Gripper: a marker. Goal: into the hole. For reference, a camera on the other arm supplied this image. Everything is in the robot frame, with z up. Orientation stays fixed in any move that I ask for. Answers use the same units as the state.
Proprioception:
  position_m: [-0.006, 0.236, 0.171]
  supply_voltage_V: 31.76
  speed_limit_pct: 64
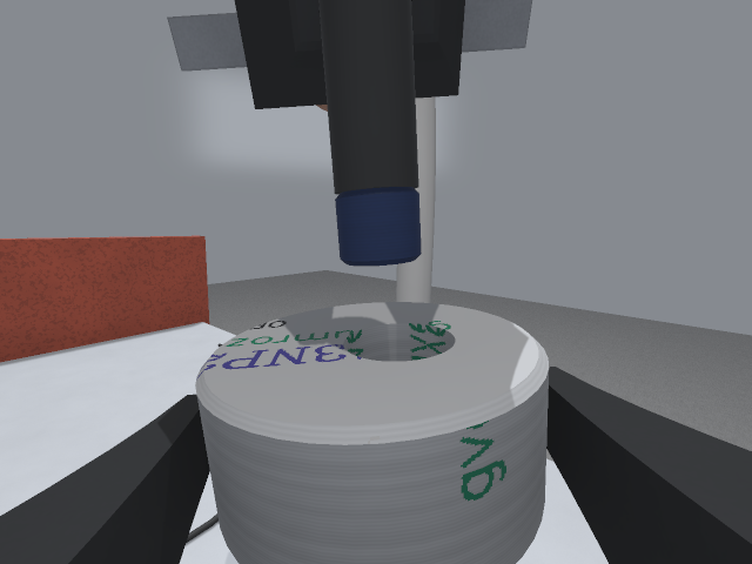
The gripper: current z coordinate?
0.171 m
